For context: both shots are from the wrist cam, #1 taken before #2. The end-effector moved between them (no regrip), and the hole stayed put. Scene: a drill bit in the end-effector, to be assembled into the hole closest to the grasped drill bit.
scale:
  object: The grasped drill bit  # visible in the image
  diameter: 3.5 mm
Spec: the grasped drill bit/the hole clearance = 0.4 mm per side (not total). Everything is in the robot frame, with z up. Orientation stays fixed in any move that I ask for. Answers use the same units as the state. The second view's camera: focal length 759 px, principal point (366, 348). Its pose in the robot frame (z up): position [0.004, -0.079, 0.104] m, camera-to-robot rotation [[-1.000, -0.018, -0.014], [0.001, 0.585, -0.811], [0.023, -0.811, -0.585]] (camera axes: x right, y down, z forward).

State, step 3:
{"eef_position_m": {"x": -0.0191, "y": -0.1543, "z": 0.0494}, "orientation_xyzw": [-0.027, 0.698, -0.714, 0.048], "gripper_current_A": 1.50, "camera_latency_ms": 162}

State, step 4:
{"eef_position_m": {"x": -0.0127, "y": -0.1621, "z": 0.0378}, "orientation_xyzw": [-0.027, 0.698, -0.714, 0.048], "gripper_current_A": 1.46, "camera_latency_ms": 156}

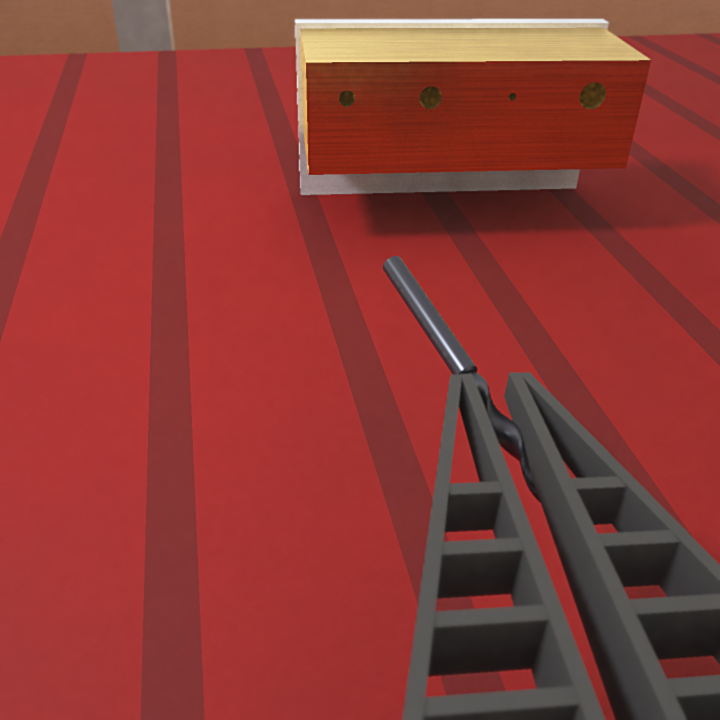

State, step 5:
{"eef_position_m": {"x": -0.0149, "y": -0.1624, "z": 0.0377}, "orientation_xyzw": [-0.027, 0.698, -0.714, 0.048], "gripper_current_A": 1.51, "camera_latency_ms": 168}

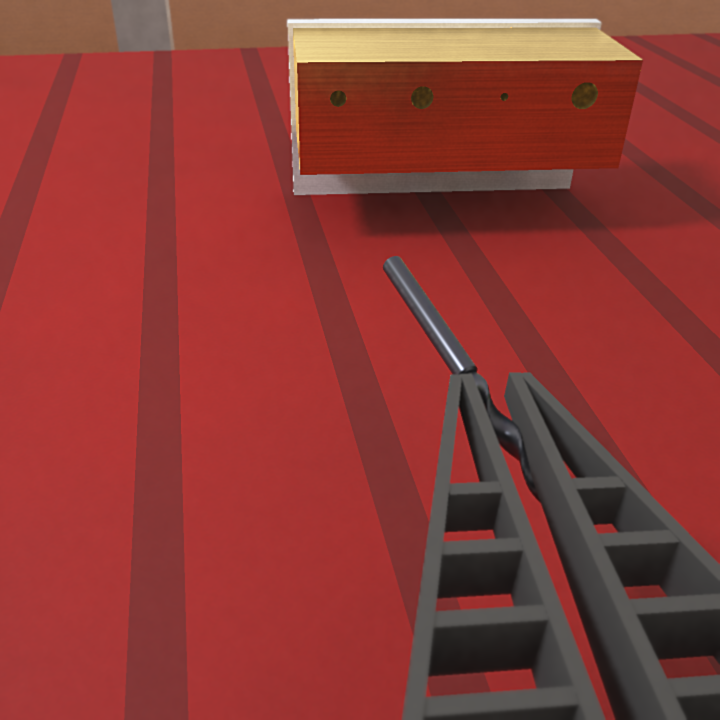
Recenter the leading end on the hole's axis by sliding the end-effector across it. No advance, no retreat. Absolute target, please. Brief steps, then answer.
Now at {"x": -0.0149, "y": -0.1624, "z": 0.0377}
Move by {"x": 0.0019, "y": 0.0002, "z": -0.0012}
x: -0.0149 + 0.0019 = -0.0130
y: -0.1624 + 0.0002 = -0.1622
z: 0.0377 - 0.0012 = 0.0365
Final answer: {"x": -0.0130, "y": -0.1622, "z": 0.0365}
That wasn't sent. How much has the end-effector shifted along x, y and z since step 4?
{"x": -0.0022, "y": -0.0003, "z": -0.0001}
